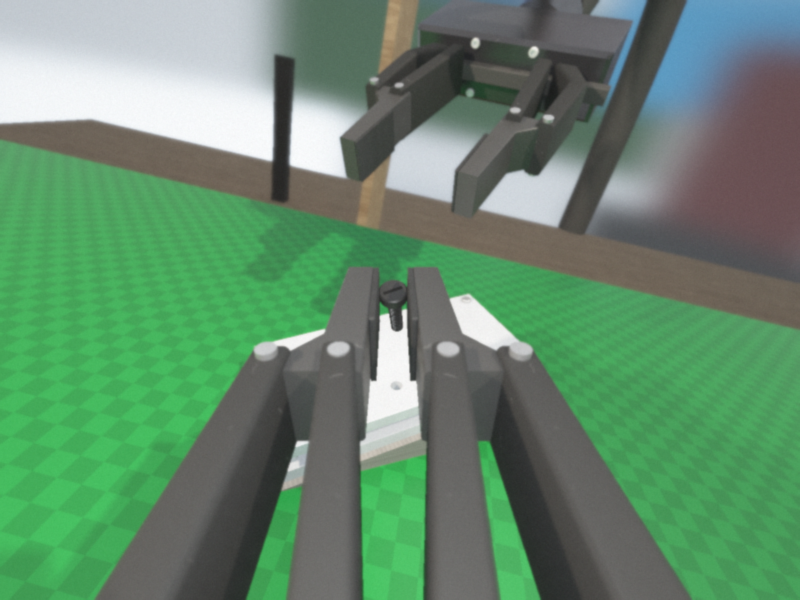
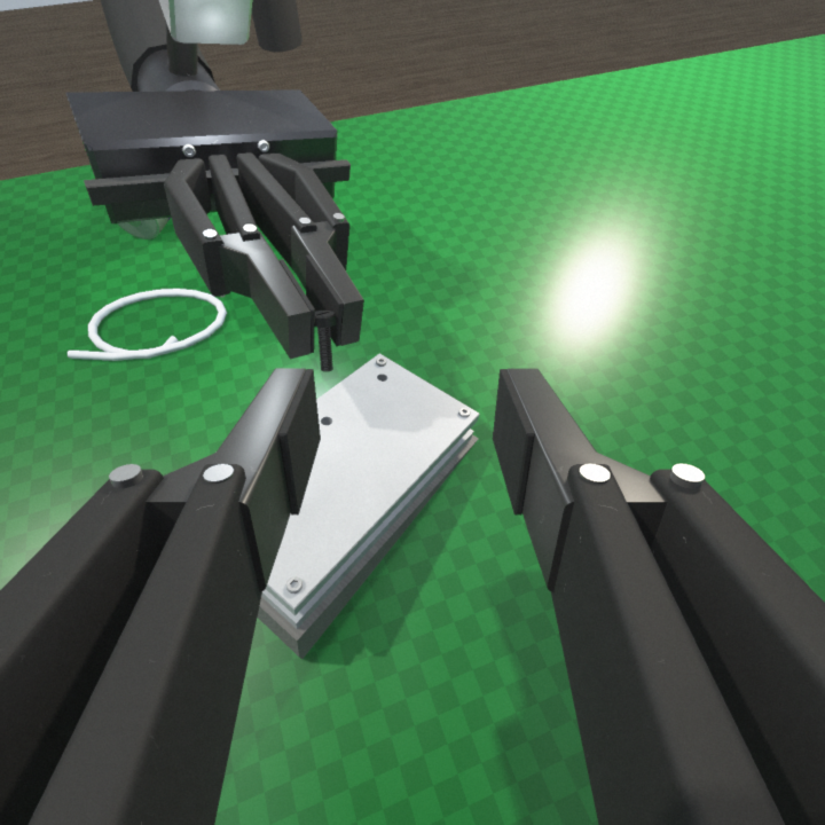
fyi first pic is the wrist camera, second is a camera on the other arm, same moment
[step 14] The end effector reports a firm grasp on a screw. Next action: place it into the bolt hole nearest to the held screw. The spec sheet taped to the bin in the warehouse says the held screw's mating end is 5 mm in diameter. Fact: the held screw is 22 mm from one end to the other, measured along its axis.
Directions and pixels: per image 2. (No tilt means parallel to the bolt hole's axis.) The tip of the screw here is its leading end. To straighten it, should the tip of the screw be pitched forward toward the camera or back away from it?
The tip should be pitched back away from the camera.

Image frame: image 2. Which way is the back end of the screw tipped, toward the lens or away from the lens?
Away from the lens

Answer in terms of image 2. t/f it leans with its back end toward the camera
false

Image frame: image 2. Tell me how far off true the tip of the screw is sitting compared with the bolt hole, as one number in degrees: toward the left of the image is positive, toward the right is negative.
-4°

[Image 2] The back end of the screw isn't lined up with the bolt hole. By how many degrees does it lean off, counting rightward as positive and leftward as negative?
-4°
